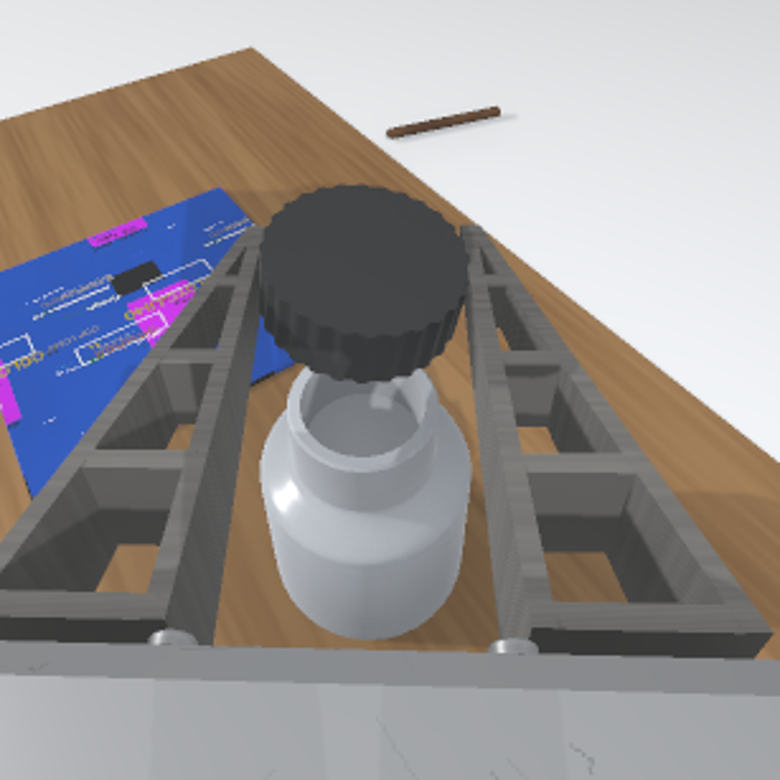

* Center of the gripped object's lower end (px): [358, 299]
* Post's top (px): [362, 401]
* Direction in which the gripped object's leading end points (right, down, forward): [-0.10, 0.74, 0.67]
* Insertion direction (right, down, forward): [0.04, 0.79, 0.62]
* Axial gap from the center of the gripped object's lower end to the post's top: 0.0246 m
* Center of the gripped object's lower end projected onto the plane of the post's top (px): [361, 376]
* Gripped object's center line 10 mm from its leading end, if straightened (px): [356, 262]
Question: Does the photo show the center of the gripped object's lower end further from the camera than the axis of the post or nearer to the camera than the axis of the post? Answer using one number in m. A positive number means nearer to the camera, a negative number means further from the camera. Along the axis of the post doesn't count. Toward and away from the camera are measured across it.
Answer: -0.0068
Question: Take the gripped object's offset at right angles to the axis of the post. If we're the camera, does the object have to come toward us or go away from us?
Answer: toward us
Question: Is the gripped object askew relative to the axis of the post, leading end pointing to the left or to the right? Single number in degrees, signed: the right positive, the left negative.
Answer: -8
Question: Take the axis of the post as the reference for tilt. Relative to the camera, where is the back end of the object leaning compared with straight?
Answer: Toward the camera
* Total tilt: 9°
